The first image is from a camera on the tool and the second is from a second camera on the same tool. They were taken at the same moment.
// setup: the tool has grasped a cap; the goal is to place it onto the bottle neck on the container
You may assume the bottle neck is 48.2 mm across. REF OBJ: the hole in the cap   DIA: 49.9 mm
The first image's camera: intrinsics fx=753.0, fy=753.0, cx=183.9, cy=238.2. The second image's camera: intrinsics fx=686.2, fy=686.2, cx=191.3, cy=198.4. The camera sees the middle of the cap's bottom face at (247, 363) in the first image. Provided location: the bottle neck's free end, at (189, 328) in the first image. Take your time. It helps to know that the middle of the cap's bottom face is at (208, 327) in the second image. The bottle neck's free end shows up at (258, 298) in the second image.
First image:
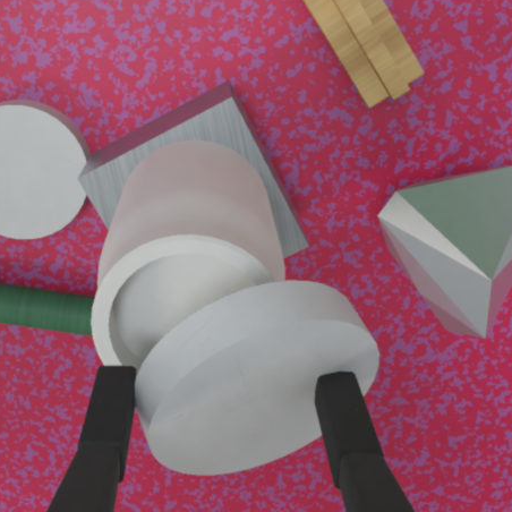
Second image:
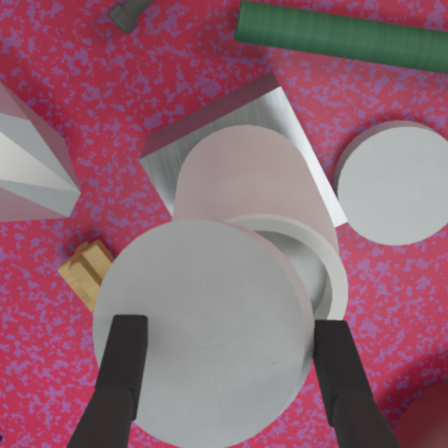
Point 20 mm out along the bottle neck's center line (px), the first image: (187, 371)
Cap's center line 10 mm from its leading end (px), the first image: (264, 400)
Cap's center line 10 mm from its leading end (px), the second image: (194, 332)
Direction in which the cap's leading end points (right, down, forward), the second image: [0.37, 0.07, 0.93]
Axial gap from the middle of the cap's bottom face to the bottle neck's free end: 16.1 mm
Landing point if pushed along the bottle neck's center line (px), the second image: (209, 296)
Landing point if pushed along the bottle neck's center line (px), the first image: (244, 329)
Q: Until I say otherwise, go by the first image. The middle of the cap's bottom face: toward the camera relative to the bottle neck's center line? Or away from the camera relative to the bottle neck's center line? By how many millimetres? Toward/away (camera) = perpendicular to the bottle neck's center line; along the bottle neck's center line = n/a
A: Away, 0.7 mm
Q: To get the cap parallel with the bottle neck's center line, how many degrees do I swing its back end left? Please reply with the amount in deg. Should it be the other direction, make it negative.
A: 19
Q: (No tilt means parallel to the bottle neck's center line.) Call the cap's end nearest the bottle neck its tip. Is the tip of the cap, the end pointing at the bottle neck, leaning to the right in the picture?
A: No
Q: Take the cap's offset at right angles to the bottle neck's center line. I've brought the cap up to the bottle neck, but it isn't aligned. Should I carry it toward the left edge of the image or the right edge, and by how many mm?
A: The left edge, 13.3 mm
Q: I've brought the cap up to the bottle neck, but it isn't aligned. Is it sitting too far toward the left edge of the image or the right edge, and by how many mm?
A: The right edge, 13.3 mm
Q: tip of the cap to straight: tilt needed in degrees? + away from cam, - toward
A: +25°
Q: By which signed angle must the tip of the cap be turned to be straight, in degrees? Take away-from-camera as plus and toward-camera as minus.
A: +25°
